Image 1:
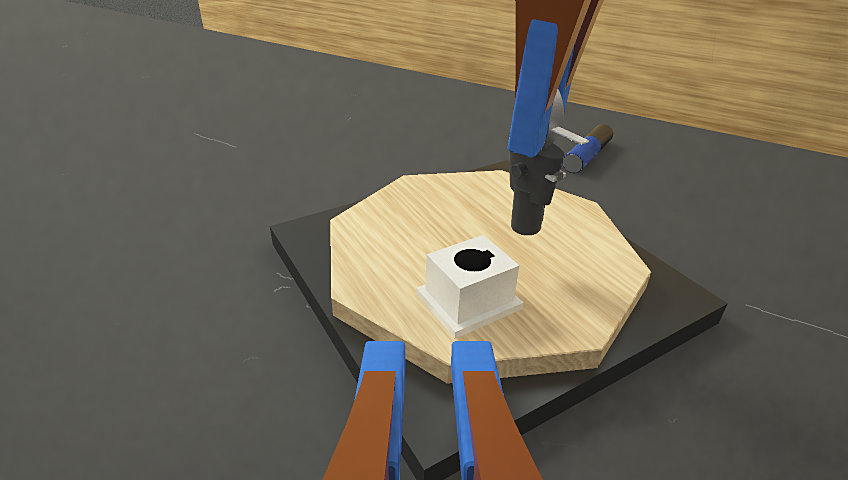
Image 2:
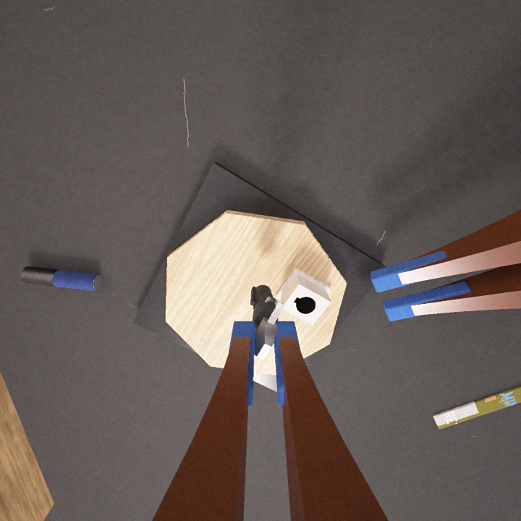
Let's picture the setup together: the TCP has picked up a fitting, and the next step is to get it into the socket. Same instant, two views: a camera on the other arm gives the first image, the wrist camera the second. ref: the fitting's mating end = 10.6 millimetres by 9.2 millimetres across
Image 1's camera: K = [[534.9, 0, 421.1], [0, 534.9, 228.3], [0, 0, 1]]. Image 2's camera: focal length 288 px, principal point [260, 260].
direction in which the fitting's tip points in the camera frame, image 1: [0.02, 0.81, 0.58]
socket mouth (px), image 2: [305, 305]
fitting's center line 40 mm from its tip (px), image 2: [264, 342]

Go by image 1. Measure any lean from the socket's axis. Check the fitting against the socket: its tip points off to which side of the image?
Right

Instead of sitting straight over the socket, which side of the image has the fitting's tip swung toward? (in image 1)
Right

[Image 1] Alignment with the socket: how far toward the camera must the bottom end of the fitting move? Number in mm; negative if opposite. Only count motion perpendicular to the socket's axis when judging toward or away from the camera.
+19.3

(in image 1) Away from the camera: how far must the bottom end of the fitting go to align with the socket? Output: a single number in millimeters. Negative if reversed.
-19.3
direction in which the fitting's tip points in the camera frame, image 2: [-0.01, -0.39, 0.92]
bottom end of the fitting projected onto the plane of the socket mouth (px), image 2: [262, 291]
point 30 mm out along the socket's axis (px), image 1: [481, 164]
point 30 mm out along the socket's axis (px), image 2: [314, 341]

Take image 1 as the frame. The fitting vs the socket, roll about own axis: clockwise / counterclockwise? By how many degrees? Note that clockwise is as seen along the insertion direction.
counterclockwise, 5 deg
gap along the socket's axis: 0.3 mm
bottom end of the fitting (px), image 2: [262, 292]
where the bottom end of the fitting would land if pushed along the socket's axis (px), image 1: [525, 228]
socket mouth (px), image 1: [472, 259]
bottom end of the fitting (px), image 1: [525, 227]

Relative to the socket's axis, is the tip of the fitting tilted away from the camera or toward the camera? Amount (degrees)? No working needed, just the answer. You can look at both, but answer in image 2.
toward, 2 deg
